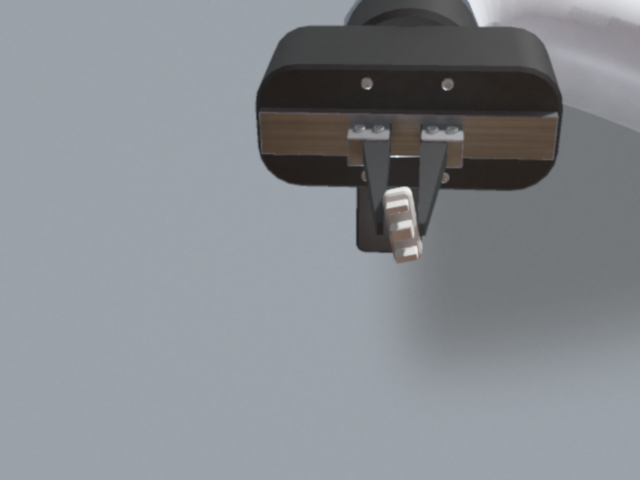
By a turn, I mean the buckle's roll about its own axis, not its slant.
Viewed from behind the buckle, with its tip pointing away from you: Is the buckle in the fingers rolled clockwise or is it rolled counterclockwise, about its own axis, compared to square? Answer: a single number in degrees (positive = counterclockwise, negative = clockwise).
-12.5

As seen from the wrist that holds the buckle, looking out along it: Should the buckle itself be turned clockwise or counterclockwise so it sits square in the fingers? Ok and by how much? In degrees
counterclockwise, 12.5°

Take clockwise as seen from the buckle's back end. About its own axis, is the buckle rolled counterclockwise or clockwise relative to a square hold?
clockwise

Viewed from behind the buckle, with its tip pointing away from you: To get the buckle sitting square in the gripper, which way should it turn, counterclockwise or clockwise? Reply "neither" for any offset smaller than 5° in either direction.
counterclockwise
